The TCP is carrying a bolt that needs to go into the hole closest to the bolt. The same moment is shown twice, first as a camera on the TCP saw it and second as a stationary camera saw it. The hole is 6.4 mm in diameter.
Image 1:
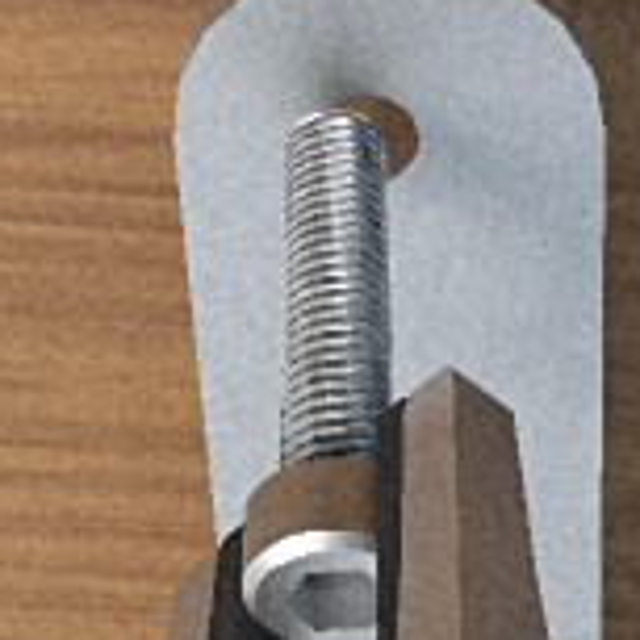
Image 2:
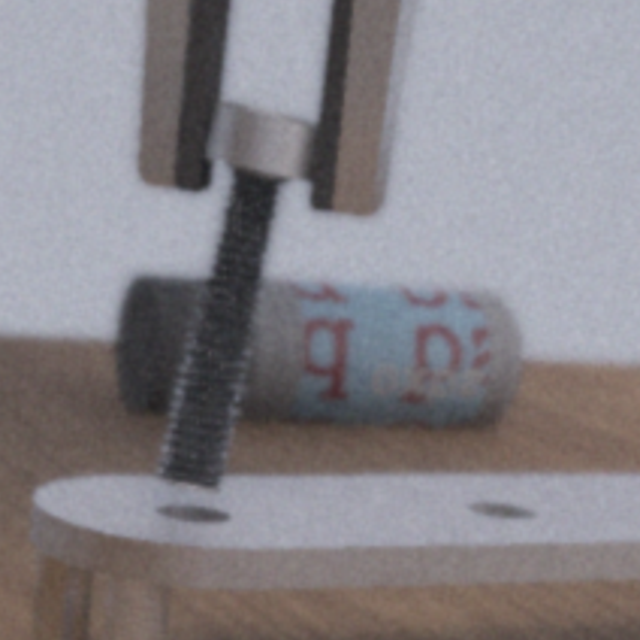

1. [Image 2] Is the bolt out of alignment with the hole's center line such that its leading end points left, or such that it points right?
Left
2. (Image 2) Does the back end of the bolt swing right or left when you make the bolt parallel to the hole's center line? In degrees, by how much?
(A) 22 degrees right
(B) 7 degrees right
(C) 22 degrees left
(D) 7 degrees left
D
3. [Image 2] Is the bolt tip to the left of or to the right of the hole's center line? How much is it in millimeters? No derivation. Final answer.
1 mm left
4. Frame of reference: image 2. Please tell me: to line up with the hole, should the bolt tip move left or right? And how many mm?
1 mm right
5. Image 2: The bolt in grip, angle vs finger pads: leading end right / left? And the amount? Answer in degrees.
5 degrees left
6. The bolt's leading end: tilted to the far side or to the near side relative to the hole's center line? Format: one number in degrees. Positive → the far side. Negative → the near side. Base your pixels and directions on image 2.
-6
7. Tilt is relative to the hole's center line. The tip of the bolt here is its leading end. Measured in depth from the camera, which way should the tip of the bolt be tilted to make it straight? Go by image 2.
Away from the camera
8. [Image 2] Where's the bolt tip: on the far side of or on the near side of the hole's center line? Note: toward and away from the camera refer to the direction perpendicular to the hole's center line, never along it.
Near side
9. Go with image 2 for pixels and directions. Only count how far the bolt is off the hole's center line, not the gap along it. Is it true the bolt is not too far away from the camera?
Yes
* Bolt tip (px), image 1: (335, 143)
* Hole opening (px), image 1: (365, 139)
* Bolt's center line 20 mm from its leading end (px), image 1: (337, 413)
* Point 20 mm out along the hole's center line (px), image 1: (358, 359)
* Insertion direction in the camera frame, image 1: [0.06, -0.51, 0.86]
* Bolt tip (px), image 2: (188, 486)
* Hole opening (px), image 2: (194, 513)
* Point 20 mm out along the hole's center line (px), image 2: (217, 276)
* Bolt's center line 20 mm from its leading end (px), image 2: (241, 249)
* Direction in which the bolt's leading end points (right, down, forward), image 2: [-0.23, 0.96, 0.14]
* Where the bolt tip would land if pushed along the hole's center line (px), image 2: (185, 518)
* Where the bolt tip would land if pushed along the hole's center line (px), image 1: (336, 117)
